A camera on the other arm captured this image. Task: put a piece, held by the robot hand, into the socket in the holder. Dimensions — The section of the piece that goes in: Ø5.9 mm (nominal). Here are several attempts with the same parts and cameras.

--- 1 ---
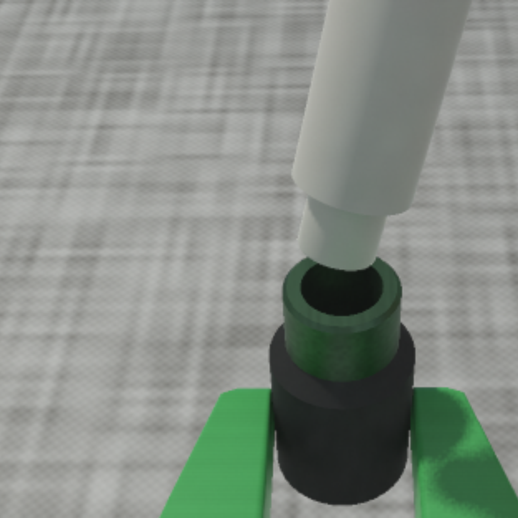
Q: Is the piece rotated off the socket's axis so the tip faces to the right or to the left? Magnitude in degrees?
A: Left, 14°
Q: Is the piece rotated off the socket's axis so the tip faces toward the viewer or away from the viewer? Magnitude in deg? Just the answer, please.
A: Toward, 16°
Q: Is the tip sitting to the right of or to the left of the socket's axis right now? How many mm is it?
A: 0 mm
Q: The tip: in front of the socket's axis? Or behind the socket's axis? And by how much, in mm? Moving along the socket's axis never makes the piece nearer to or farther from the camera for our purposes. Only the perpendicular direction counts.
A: In front, 4 mm

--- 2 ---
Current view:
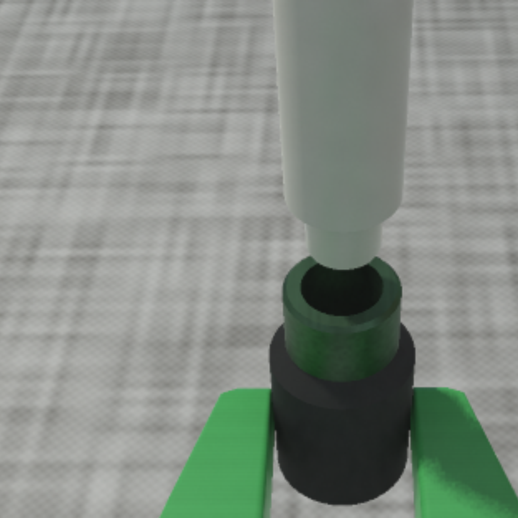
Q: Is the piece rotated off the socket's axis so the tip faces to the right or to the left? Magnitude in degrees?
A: 0°
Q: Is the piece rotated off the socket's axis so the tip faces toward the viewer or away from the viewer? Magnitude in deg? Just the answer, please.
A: 0°
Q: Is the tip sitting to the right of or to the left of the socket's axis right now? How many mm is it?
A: 0 mm
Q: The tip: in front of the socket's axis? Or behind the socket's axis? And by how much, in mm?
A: 0 mm

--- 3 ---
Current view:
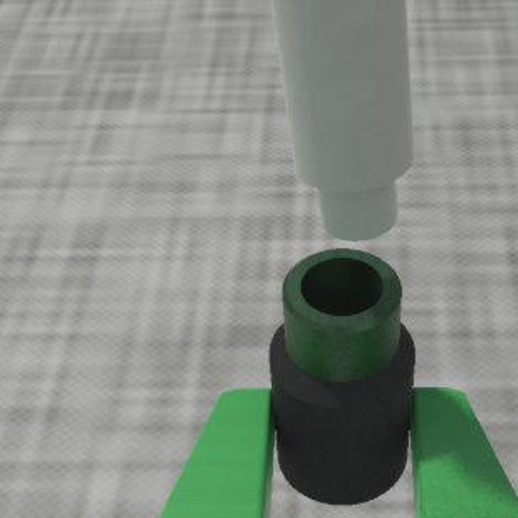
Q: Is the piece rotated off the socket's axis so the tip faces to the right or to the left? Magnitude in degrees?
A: Right, 5°
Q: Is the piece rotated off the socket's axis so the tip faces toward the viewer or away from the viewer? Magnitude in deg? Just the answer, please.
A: Toward, 8°
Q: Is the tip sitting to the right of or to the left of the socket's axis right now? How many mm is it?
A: Right, 1 mm
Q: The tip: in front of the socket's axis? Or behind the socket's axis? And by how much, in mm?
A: Behind, 1 mm

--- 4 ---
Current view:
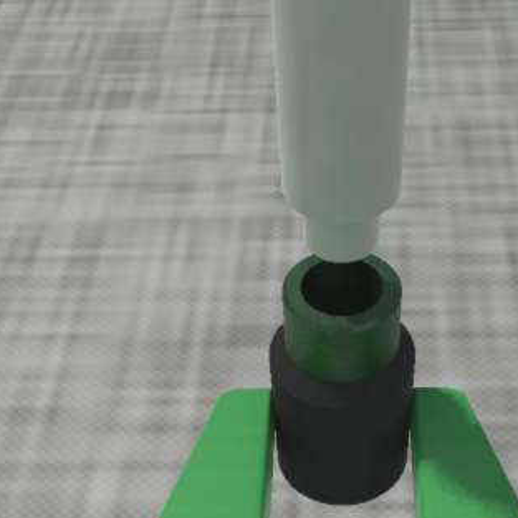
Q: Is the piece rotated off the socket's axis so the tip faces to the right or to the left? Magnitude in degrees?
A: 0°
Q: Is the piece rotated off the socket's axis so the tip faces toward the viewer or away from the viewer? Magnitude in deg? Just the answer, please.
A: 0°
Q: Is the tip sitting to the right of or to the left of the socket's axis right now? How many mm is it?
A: 0 mm
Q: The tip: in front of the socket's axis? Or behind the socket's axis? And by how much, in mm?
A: 0 mm

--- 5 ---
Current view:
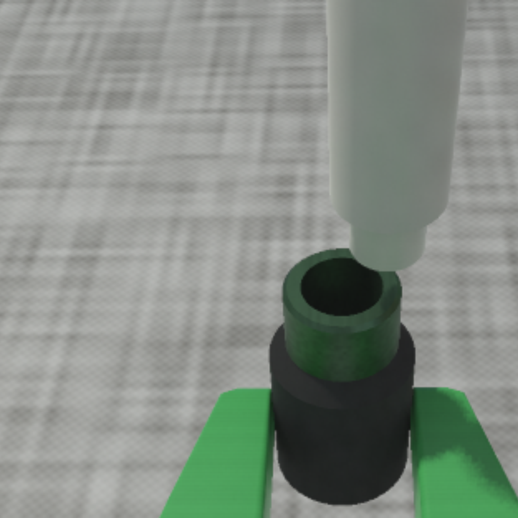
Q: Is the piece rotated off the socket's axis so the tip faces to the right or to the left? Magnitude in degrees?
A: 0°
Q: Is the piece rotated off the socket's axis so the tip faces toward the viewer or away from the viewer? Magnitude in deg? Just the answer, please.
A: 0°
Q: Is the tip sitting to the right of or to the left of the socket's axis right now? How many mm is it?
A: Right, 4 mm
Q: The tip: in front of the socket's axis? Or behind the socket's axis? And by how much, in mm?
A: 0 mm

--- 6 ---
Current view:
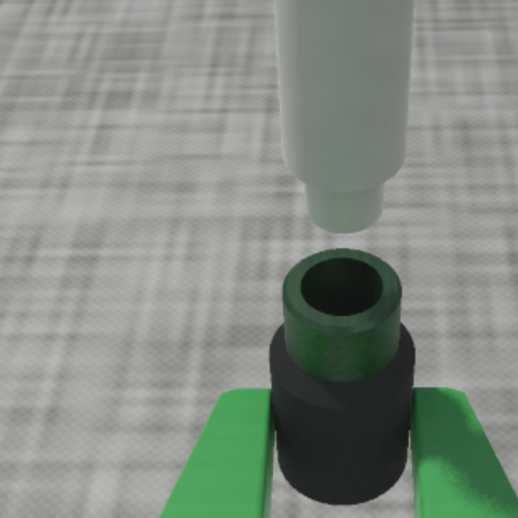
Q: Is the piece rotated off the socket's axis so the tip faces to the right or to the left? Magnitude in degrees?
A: 0°
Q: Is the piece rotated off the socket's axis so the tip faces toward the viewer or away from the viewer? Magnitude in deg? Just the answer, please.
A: 0°
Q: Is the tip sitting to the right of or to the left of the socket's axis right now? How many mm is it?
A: 0 mm
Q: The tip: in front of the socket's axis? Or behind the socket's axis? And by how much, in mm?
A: 0 mm

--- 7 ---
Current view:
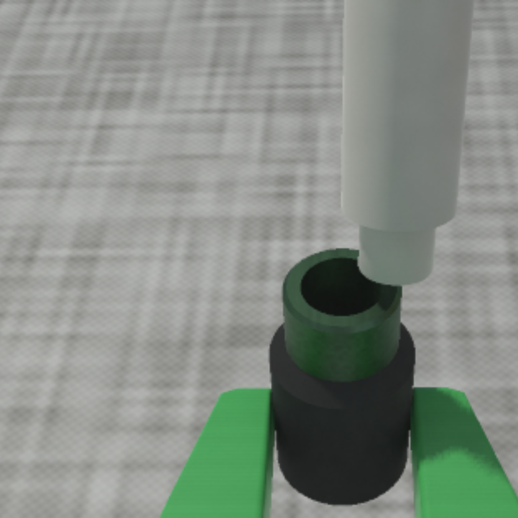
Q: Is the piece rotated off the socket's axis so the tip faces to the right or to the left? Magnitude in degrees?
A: 0°
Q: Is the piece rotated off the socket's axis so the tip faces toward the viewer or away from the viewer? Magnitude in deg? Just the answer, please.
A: Toward, 17°
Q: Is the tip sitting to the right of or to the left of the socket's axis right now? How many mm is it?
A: Right, 4 mm
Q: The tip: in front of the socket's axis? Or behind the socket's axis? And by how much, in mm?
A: 0 mm
